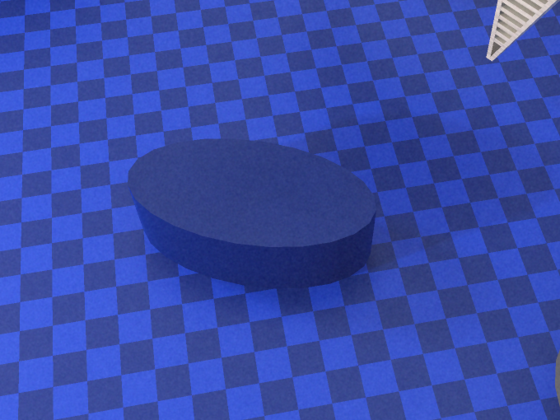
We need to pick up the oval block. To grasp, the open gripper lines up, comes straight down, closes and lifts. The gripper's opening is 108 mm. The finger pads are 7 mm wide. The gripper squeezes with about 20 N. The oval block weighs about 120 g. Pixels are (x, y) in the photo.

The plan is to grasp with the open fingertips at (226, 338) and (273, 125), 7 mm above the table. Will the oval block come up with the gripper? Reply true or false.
true
